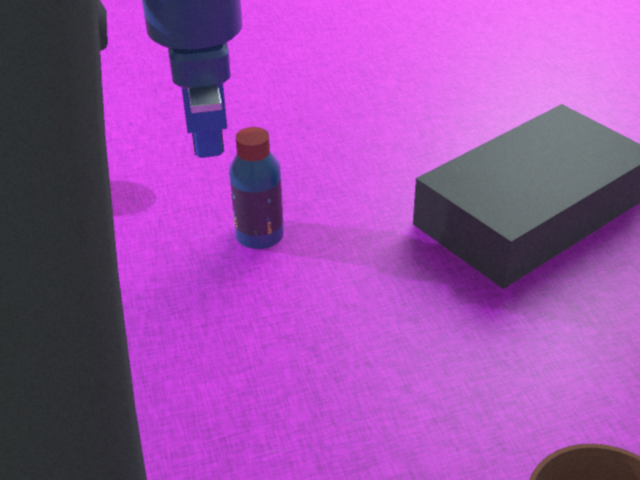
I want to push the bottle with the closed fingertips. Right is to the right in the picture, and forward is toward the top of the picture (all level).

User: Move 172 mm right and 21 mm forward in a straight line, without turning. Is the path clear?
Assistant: No
